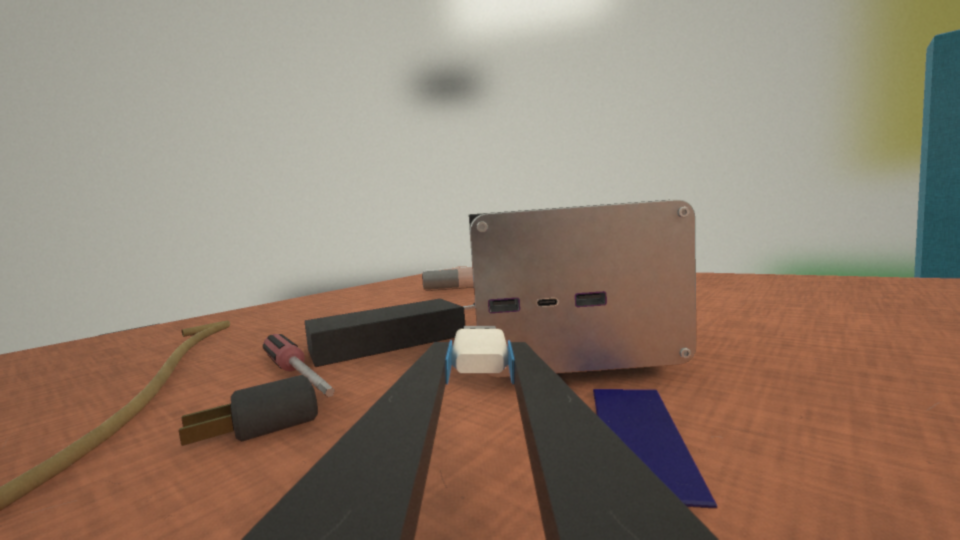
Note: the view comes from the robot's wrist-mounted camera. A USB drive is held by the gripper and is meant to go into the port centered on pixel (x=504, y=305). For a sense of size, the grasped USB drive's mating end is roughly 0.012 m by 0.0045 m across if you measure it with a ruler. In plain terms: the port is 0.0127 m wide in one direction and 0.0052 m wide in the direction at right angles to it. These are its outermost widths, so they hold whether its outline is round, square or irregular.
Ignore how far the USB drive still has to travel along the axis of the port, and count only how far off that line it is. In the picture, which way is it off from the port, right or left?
left

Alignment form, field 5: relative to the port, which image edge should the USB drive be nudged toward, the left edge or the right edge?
Right edge

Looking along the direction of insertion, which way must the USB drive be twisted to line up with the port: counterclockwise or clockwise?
counterclockwise

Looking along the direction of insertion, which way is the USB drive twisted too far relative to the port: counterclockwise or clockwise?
clockwise

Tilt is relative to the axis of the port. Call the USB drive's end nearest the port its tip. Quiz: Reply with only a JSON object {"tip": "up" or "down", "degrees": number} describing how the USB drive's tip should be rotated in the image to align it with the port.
{"tip": "up", "degrees": 3.3}

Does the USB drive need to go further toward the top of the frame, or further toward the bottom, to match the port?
Further toward the top

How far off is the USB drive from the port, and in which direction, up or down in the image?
5.9 mm down
